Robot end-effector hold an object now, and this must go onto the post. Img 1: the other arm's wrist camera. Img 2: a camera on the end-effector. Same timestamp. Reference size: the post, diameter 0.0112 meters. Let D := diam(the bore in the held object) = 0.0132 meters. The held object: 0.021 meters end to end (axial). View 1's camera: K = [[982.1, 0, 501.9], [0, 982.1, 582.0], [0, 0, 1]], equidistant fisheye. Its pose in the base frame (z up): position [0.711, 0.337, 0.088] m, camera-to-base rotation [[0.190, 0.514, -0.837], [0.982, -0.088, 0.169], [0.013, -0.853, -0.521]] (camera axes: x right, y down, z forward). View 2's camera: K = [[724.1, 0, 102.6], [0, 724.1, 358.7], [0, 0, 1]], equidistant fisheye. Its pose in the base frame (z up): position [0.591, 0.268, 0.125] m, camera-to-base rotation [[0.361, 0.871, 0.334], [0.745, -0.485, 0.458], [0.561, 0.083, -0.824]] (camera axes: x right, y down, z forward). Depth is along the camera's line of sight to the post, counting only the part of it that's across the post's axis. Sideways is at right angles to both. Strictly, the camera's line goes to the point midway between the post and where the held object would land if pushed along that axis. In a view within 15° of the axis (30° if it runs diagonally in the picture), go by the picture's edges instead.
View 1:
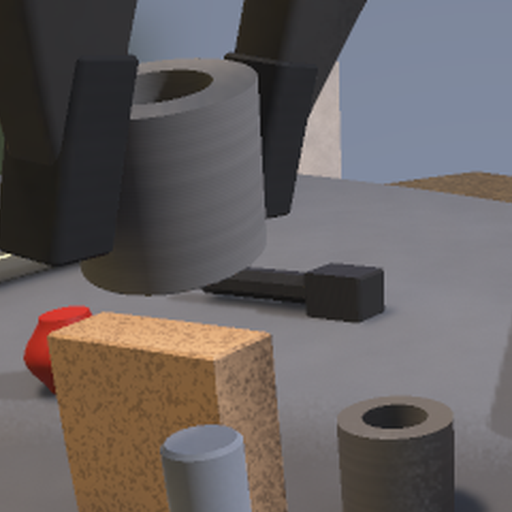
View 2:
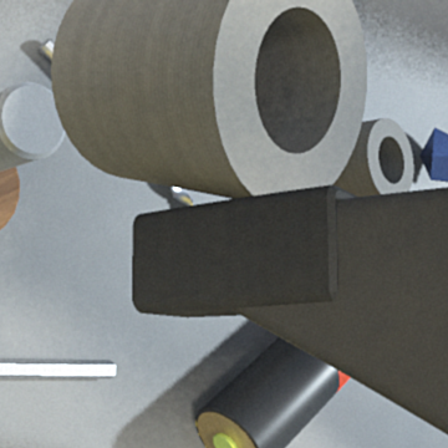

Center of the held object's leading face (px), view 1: (173, 250)
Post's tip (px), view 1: (200, 438)
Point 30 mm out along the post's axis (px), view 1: (177, 212)
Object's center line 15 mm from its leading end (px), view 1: (160, 137)
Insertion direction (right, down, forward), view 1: [-0.01, 0.85, 0.52]
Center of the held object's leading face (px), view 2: (137, 73)
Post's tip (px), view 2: (33, 119)
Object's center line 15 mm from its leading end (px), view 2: (245, 77)
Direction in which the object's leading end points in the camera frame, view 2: [-0.64, -0.30, 0.71]
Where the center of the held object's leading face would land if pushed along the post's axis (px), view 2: (26, 117)
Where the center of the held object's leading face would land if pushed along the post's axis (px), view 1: (194, 437)

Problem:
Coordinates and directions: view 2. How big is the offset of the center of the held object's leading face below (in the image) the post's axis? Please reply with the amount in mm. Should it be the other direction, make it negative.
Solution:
-0.6

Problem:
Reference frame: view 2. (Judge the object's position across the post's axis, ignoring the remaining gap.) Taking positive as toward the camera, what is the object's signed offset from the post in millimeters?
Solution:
+0.9 mm

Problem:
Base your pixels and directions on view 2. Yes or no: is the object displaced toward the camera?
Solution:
Yes

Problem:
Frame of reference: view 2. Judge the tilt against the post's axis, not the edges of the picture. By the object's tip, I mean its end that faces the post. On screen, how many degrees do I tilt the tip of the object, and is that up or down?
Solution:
14.7°, down

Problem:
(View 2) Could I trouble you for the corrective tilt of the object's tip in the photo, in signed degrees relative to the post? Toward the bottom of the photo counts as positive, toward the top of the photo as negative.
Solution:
+14.7°

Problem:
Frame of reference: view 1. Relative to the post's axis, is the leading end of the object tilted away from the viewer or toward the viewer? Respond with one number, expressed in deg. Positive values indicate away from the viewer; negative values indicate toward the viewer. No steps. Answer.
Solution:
14.6

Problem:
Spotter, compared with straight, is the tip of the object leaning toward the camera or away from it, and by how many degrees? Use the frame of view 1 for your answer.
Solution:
Away from the camera, 14.6°

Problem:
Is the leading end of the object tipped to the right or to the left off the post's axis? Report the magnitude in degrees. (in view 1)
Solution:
Right, 1.7°

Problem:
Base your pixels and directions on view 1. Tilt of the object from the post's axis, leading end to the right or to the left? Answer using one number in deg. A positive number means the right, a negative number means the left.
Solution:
1.7
